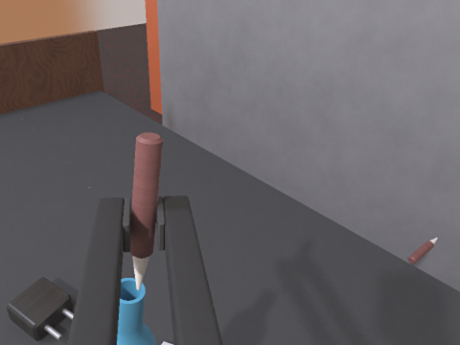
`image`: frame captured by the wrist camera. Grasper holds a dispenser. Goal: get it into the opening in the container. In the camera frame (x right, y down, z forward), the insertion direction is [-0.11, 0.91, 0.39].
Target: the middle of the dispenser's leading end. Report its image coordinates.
(138, 288)
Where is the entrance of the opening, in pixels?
(128, 290)
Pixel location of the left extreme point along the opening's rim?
(115, 289)
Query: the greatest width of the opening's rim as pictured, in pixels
26
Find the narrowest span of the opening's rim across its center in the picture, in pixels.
20
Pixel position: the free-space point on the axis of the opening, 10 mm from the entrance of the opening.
(130, 269)
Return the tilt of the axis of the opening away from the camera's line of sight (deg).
43
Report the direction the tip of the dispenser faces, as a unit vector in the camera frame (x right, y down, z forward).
[-0.10, 0.94, 0.33]
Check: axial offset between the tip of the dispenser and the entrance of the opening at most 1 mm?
no
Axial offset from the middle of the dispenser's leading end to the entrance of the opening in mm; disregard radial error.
7.1 mm
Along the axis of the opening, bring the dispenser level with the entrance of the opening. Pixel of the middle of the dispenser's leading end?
(137, 303)
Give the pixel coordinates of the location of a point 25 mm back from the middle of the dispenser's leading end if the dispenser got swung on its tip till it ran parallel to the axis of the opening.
(143, 230)
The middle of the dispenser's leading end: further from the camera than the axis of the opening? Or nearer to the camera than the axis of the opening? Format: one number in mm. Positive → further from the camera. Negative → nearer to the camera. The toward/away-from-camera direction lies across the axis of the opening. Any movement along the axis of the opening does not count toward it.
-5.7
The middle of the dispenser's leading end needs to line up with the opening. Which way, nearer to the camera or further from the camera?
further
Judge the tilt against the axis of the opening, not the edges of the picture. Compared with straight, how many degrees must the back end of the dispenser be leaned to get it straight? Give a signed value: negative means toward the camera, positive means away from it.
-4°
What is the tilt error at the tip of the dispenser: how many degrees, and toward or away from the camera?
4° toward the camera
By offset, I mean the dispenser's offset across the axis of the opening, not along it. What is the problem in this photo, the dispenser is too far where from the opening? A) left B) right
B
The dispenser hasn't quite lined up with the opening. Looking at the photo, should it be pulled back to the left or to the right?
It should be pulled back to the left.
